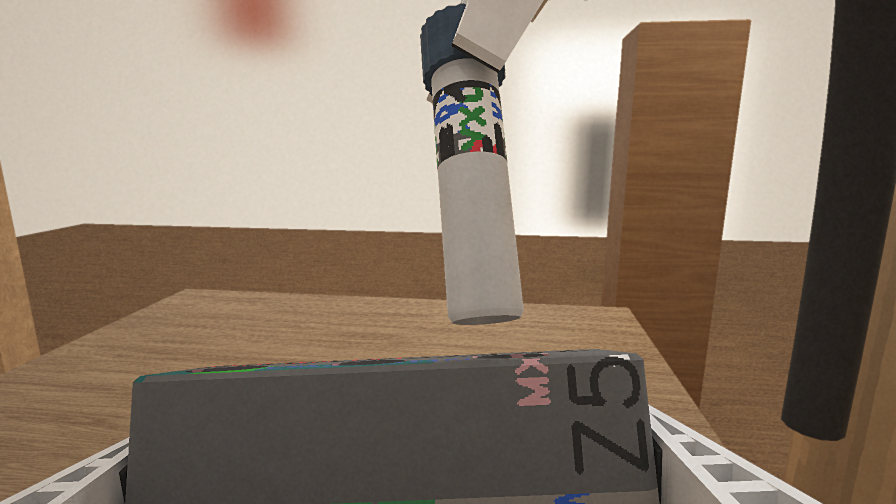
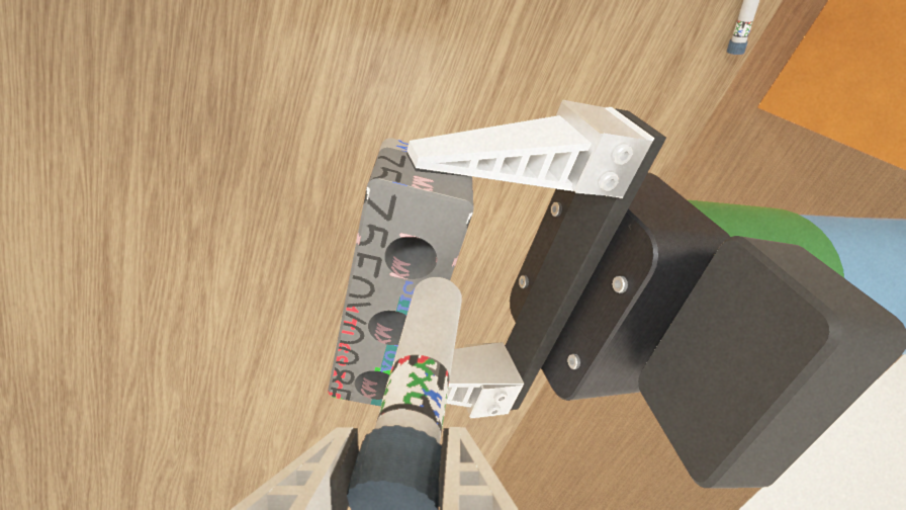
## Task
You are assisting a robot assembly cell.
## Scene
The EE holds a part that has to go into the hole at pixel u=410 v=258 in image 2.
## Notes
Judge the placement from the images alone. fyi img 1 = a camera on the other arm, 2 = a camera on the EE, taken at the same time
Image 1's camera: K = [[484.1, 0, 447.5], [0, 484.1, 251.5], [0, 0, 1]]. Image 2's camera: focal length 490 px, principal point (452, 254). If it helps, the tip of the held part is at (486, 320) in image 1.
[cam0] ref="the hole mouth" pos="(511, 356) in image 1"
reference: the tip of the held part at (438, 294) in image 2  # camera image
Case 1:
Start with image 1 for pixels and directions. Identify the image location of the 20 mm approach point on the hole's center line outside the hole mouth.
(504, 241)
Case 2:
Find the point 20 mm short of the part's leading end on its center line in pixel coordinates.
(475, 200)
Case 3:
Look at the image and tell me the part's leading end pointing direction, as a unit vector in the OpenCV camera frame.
[0.07, 0.96, -0.26]
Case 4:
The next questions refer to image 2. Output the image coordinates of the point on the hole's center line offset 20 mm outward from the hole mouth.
(402, 311)
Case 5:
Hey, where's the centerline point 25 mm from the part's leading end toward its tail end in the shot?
(421, 371)
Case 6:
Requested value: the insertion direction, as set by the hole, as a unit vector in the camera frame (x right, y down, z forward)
[0.01, -0.57, 0.82]
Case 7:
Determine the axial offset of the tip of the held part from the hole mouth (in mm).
6.1
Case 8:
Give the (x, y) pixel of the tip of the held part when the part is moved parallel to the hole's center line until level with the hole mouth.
(439, 279)
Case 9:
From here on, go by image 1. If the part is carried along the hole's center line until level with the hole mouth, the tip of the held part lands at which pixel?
(488, 359)
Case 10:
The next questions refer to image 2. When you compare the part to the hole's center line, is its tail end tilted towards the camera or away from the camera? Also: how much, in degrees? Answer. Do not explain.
1 deg away
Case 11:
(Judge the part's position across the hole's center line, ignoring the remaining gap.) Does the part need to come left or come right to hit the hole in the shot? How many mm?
Left, 7.6 mm
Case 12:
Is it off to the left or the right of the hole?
right
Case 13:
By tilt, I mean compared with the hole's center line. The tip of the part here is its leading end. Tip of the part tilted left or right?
Right
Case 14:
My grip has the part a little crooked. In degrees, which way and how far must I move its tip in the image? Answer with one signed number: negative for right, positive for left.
6°
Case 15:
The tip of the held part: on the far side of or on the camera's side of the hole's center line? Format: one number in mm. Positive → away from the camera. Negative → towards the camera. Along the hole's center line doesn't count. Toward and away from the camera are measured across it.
5.7
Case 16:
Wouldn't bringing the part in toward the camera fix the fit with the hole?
Yes
